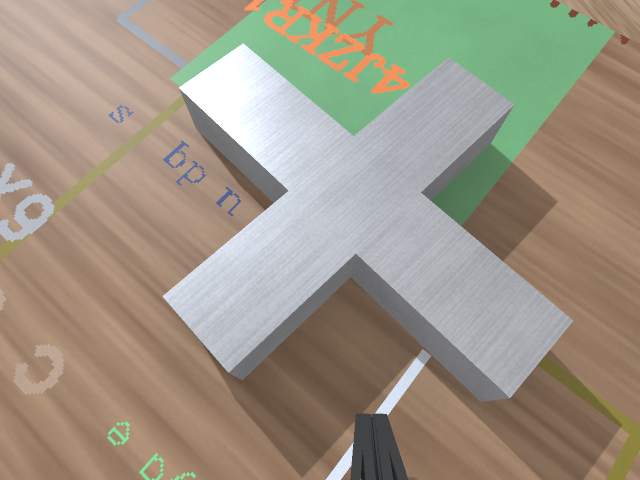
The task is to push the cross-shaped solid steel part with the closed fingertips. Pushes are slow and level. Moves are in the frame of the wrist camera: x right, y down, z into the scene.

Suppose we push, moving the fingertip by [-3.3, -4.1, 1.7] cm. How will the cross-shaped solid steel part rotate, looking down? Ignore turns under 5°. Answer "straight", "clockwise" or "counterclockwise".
clockwise
